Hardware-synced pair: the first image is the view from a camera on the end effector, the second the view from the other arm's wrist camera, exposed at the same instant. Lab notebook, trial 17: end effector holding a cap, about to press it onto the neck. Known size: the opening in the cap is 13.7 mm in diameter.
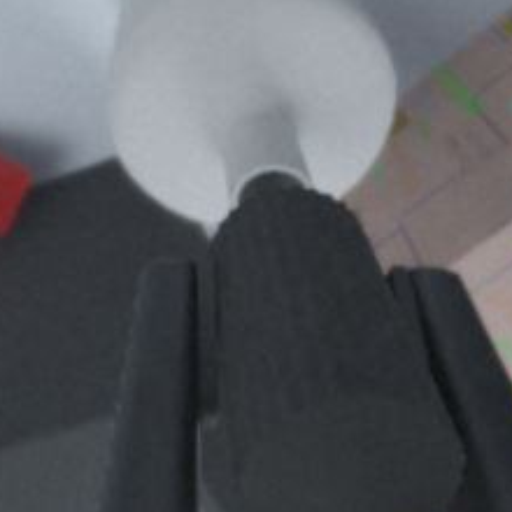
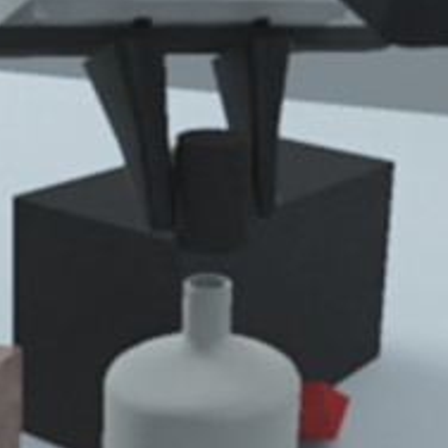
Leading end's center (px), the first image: (286, 252)
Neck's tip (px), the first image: (272, 200)
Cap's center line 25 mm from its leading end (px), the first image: (341, 445)
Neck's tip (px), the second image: (208, 282)
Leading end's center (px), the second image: (211, 241)
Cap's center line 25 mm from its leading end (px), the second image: (213, 148)
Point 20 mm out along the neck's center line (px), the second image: (211, 209)
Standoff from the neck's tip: 11.5 mm
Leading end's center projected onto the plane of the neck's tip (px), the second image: (209, 283)
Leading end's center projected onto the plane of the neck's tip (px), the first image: (273, 195)

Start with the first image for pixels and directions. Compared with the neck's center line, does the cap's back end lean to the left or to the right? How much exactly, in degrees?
Right, 1°

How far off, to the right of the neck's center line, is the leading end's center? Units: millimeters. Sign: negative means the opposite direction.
0.2

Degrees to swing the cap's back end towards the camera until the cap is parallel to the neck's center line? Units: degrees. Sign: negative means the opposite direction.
0

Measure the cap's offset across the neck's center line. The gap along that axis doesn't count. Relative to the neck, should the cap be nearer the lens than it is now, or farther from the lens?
Farther

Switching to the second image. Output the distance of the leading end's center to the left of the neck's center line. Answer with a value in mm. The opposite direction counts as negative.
-0.4
